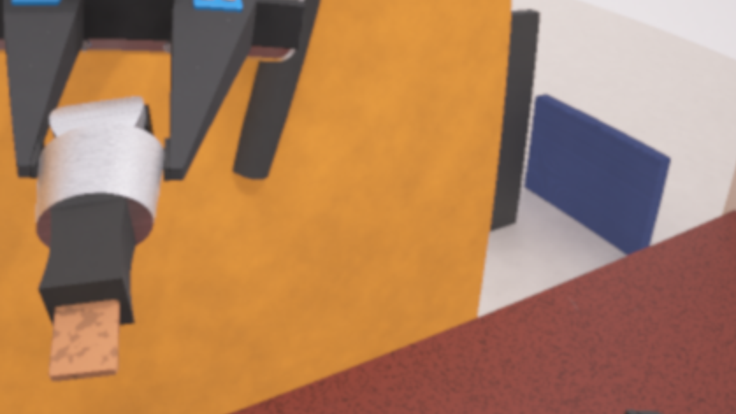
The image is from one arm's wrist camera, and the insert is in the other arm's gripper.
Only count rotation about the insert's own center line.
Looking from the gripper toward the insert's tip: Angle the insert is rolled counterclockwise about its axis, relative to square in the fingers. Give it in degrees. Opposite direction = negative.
-10

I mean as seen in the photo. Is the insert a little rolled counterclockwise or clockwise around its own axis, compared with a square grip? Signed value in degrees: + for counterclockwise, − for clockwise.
10

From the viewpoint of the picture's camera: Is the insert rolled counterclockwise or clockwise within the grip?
counterclockwise

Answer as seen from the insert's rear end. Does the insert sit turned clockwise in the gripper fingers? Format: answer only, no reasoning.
yes
